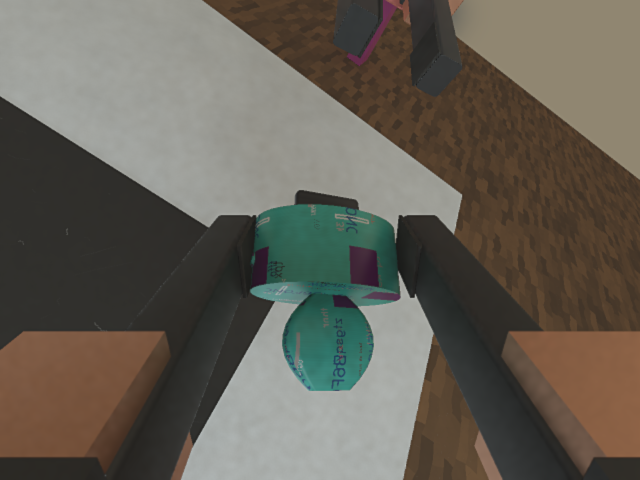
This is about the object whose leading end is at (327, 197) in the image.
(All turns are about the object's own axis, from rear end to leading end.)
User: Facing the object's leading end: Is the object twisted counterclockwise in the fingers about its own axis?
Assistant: Yes
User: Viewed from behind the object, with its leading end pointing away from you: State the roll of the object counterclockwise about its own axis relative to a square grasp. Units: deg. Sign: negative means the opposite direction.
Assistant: -19
